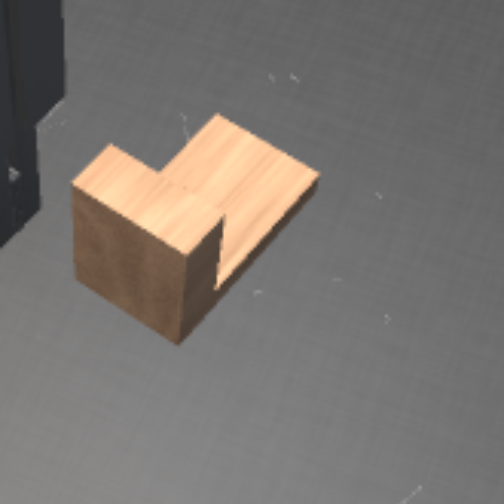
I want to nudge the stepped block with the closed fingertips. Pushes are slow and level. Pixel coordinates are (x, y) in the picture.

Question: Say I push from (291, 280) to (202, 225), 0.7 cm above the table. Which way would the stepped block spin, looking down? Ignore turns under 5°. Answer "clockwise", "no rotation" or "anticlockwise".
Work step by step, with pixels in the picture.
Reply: In the picture, it goes mostly left.
The center of mass is at (173, 232). Projected to the push's height, it's at (172, 252).
The push's line passes above the center of mass.
Pushing left, above the center of mass, turns it counterclockwise.
Answer: anticlockwise
